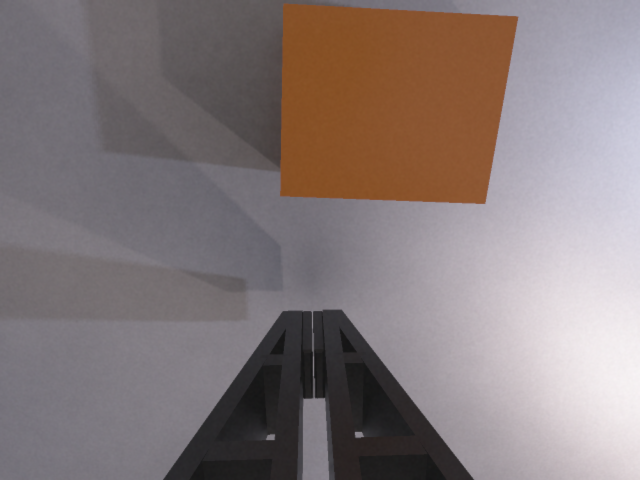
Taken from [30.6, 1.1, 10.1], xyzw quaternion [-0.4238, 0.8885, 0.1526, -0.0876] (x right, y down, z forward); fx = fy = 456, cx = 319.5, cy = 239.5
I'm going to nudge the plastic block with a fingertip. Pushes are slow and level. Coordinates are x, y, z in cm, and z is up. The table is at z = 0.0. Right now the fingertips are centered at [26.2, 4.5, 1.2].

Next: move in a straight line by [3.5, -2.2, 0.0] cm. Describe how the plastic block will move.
It slides, and turns clockwise by about 25° (seen from above).

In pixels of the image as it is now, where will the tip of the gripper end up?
[287, 147]

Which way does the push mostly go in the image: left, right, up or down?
up

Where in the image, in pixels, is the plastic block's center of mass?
[382, 107]
